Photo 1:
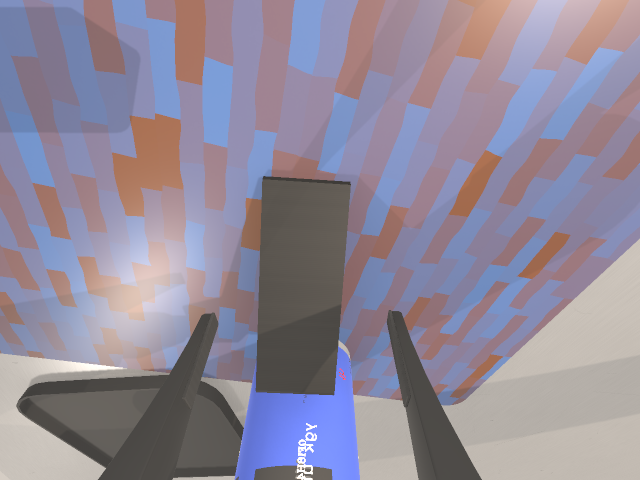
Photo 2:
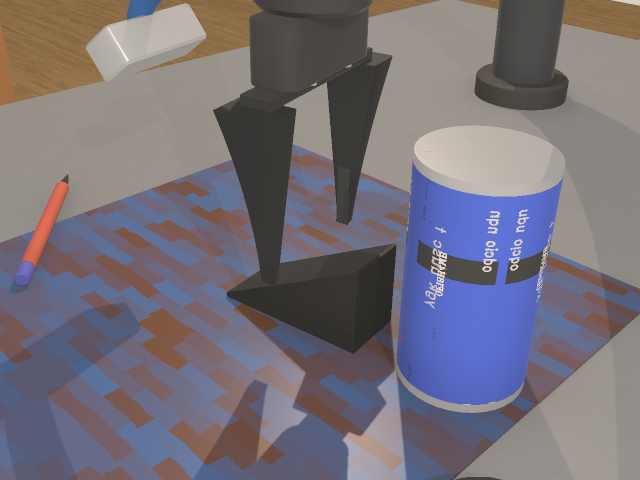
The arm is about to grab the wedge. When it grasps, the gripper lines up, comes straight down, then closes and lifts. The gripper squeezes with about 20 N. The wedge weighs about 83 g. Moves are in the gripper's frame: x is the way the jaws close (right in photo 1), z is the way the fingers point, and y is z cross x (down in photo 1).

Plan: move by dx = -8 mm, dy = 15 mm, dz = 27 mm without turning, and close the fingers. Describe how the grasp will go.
It's held firmly, and lifts cleanly.
